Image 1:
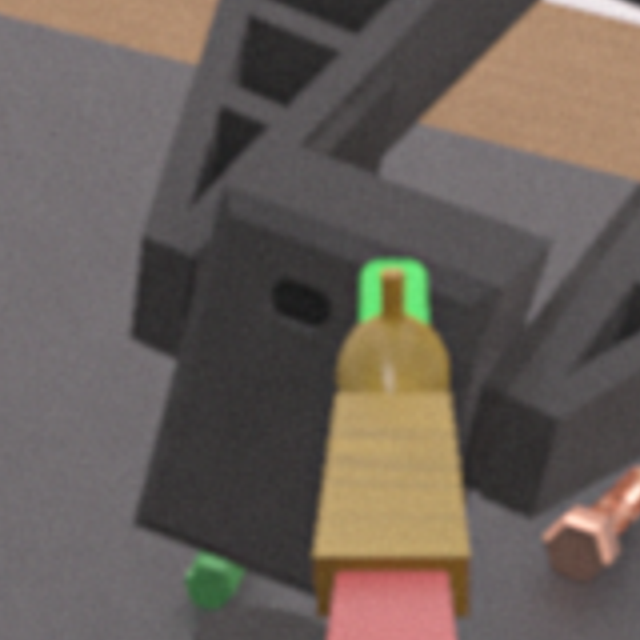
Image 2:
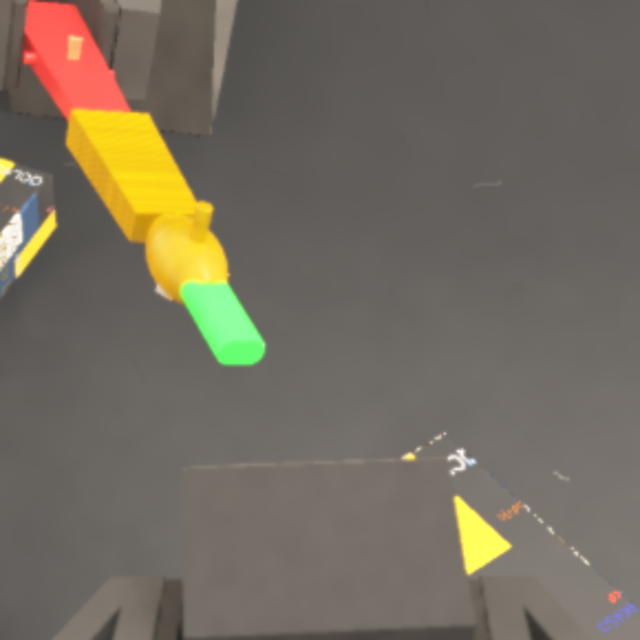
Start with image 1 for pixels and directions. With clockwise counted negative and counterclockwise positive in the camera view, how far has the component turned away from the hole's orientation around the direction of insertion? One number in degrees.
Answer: +15.8°
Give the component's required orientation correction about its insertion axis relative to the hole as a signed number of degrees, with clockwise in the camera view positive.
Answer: 15.8°
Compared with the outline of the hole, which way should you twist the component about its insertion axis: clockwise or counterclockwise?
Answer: Twist it clockwise.
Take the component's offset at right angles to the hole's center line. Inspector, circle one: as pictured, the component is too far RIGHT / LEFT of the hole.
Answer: Right
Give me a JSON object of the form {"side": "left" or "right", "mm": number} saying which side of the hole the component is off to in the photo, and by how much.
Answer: {"side": "right", "mm": 9}
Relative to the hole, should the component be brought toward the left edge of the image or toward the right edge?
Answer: It should be brought toward the left edge.
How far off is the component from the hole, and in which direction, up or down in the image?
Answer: 4 mm up
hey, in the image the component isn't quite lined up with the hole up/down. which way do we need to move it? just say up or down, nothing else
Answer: down
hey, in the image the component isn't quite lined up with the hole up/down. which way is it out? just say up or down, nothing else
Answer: up
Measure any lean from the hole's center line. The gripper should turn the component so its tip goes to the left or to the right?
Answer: So the tip goes to the right.
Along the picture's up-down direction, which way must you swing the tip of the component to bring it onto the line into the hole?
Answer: Downward
